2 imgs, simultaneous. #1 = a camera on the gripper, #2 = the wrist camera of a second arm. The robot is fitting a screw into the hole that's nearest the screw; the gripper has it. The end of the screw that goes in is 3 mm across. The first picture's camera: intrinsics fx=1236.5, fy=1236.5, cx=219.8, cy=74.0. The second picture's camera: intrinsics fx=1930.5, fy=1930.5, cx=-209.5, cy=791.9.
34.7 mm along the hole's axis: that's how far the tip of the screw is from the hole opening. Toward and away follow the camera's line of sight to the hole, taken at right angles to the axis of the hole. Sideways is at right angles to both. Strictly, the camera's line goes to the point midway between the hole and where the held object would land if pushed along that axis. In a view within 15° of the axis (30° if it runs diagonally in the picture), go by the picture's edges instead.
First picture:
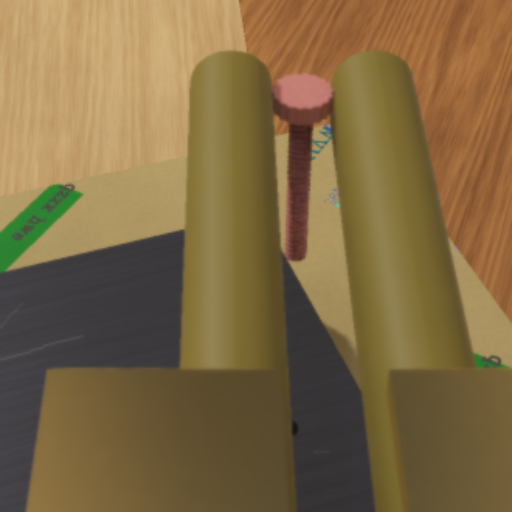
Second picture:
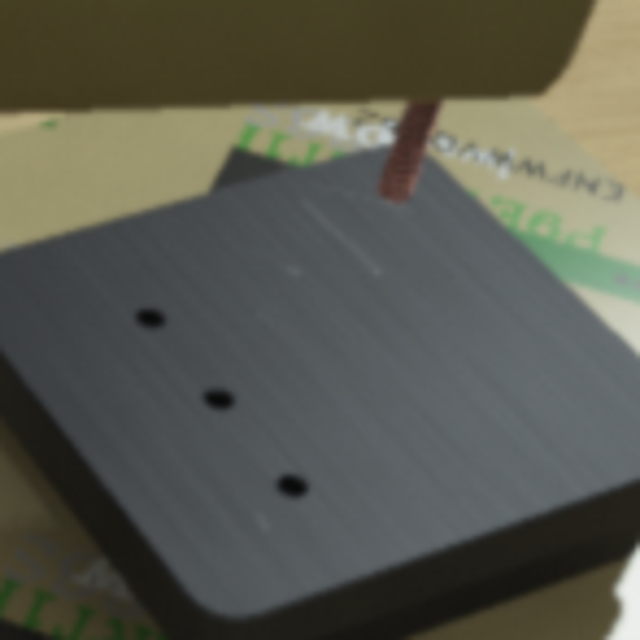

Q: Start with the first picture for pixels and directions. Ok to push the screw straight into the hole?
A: Yes. It's lined up and straight, so push it straight in.
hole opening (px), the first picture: x=287, y=428
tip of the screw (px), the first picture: x=295, y=254
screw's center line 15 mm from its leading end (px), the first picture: x=299, y=165
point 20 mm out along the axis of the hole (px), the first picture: x=291, y=333
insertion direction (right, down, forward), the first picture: [0.00, 0.82, 0.58]
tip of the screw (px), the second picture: x=393, y=192
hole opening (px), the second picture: x=292, y=486
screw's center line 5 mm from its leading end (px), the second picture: x=411, y=141
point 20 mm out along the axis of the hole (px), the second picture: x=346, y=328
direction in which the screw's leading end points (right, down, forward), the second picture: [-0.04, 0.59, 0.81]
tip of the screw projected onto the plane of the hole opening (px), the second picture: x=292, y=486
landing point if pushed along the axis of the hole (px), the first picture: x=287, y=428
